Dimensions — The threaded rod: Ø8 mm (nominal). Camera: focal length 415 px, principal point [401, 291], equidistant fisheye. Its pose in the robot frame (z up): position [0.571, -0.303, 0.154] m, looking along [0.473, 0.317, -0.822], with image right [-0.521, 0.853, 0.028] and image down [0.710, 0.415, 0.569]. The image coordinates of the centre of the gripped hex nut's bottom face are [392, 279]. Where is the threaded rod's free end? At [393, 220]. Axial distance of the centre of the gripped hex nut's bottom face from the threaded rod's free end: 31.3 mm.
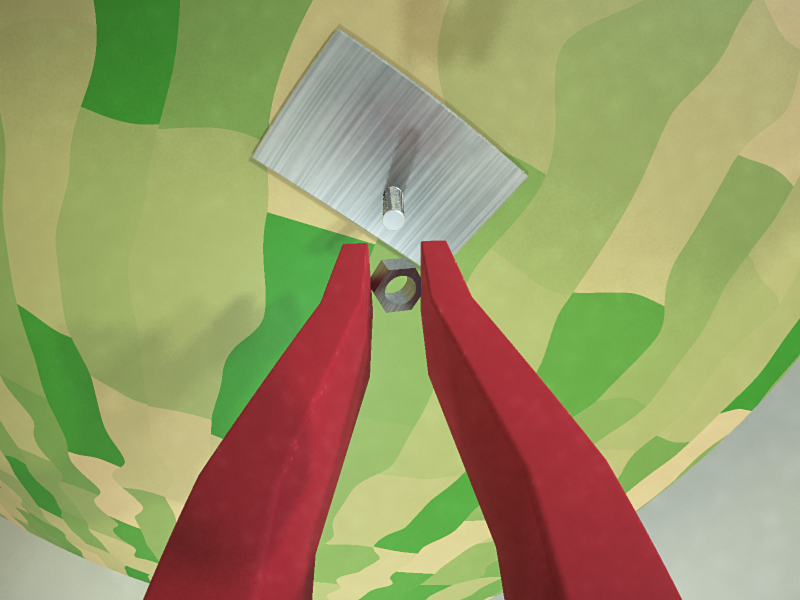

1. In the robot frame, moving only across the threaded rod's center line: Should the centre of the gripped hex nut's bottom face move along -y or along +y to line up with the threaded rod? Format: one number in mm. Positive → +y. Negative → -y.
-1.2
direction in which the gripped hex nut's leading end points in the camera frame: [-0.33, -0.47, 0.82]
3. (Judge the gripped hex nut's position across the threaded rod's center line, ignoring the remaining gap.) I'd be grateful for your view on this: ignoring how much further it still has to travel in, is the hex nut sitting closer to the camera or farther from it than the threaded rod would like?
farther
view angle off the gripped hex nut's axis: 33°
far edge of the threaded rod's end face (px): [393, 230]
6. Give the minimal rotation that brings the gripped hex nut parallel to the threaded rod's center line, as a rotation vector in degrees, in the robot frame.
[13, 13, 0]
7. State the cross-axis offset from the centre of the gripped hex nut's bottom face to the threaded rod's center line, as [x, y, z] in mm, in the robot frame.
[-3.3, -1.2, 0.0]
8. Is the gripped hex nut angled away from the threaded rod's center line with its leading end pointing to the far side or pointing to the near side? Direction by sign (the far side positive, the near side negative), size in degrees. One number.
+5
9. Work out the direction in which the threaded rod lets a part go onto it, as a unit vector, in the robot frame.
[0.00, 0.00, -1.00]
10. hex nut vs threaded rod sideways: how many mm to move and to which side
0.7 mm, right
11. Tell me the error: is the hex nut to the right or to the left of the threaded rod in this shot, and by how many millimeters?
To the left, 0.7 millimeters
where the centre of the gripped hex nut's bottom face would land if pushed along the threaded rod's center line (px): [391, 229]
